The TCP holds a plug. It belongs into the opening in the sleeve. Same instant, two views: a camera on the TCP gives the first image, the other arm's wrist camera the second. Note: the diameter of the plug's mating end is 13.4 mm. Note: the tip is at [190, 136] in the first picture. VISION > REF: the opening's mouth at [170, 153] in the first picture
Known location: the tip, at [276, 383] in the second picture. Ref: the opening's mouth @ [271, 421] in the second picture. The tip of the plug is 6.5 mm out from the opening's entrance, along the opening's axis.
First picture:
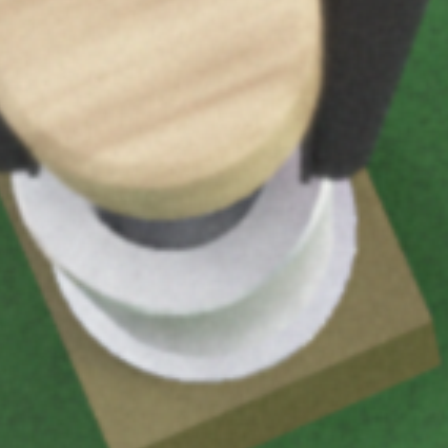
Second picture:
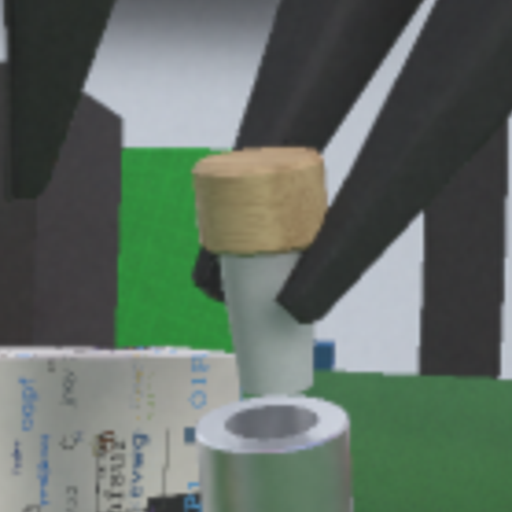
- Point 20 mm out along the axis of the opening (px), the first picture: [144, 92]
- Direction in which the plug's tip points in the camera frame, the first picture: [-0.02, 0.04, 1.00]
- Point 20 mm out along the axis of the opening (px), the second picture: [261, 293]
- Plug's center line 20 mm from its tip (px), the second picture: [266, 252]
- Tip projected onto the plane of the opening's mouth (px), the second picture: [279, 424]
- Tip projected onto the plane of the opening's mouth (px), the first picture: [197, 154]

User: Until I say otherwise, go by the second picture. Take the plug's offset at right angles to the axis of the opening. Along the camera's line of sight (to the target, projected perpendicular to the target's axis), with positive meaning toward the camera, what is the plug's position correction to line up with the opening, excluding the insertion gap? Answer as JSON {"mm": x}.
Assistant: {"mm": -1.5}

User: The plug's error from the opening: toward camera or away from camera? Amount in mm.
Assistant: Toward camera, 1.5 mm.
